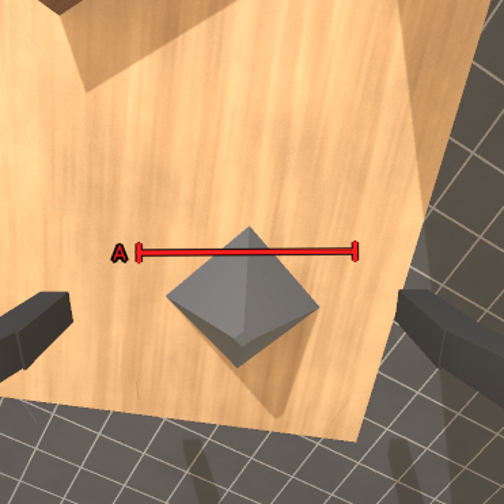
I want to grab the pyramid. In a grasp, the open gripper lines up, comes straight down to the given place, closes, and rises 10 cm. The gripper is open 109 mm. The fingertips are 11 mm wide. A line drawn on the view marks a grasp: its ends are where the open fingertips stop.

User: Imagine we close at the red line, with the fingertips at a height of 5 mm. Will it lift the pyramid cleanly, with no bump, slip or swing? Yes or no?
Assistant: No
